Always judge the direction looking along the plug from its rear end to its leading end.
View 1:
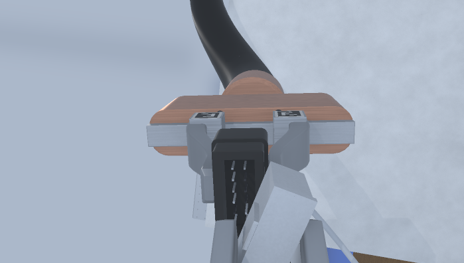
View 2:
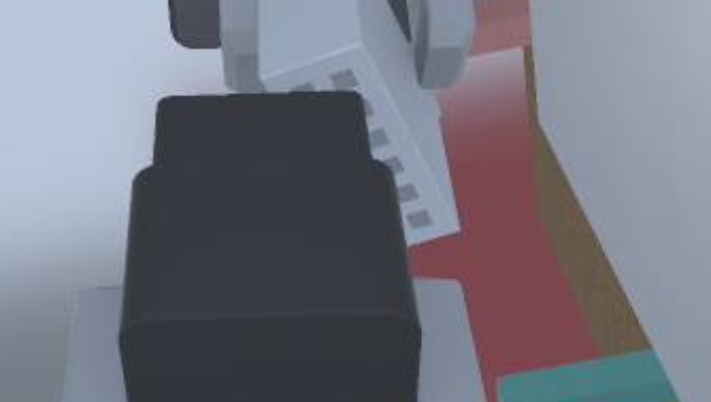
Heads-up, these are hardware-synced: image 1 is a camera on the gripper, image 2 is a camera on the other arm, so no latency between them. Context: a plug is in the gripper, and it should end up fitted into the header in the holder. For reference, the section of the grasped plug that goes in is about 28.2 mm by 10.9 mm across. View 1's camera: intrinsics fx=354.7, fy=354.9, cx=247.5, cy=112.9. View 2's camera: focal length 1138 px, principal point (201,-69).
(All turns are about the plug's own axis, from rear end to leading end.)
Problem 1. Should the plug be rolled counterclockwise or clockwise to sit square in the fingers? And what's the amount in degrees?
23° counterclockwise
